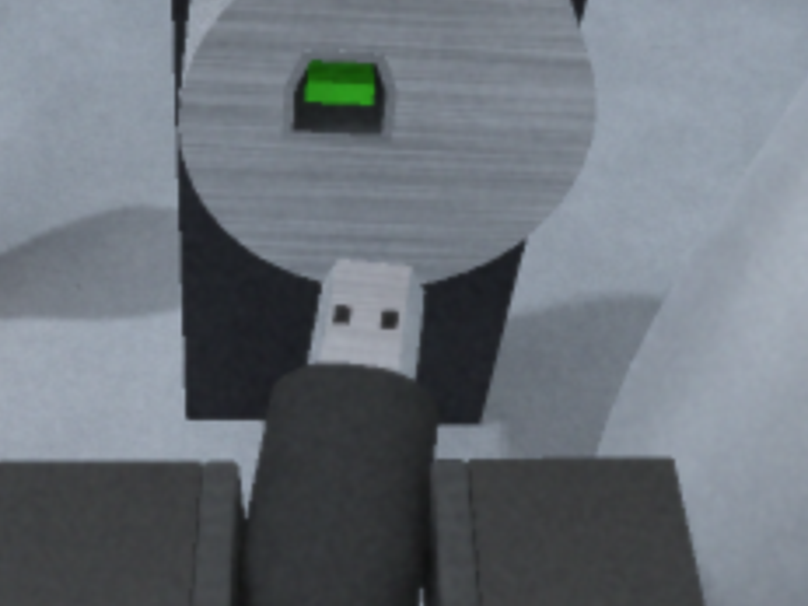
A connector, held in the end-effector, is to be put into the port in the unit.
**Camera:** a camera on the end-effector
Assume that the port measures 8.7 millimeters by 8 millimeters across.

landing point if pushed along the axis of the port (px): x=358, y=96
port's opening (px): x=340, y=98
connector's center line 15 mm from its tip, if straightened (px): x=384, y=437
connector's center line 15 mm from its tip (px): x=349, y=449
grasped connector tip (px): x=373, y=291
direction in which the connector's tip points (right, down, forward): [0.13, -0.80, 0.59]
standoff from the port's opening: 27.1 mm

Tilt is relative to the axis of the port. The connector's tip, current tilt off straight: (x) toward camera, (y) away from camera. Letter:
x

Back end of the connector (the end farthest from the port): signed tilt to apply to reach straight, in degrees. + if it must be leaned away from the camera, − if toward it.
-6°

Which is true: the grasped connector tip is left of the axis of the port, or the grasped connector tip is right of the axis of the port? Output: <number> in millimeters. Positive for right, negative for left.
1.7

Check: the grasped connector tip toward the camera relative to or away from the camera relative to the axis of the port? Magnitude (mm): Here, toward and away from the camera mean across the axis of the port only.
toward, 0.1 mm

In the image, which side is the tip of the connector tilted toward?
Right

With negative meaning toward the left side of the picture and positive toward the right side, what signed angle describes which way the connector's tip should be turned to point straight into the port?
-10°
